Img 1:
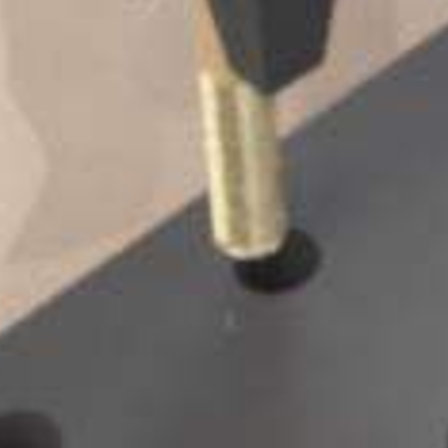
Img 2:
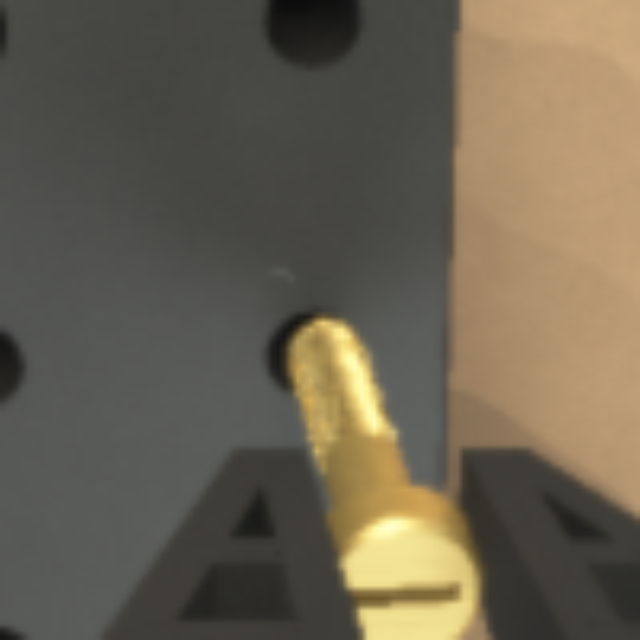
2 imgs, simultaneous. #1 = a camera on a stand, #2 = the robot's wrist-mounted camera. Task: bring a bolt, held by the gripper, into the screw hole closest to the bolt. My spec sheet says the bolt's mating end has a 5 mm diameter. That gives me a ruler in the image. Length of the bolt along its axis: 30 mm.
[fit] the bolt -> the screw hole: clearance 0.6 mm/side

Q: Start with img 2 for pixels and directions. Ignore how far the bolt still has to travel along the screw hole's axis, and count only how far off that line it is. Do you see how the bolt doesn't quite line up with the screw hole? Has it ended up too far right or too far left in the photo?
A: It's ended up too far right.

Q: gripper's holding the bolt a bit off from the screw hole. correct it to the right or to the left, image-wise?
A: to the left

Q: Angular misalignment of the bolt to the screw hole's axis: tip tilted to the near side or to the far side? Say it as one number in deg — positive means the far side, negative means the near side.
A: -8

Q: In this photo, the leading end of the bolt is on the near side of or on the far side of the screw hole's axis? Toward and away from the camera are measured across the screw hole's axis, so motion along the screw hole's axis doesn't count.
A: near side
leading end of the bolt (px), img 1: (250, 235)
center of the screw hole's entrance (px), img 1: (276, 260)
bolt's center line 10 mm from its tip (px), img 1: (240, 121)
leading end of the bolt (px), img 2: (325, 353)
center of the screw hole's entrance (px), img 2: (312, 356)
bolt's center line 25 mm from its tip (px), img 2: (388, 551)
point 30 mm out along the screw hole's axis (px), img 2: (358, 531)
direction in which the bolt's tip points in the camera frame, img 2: [-0.07, -0.53, 0.84]
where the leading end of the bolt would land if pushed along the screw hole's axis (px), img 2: (321, 337)
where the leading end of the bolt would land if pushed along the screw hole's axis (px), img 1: (256, 266)
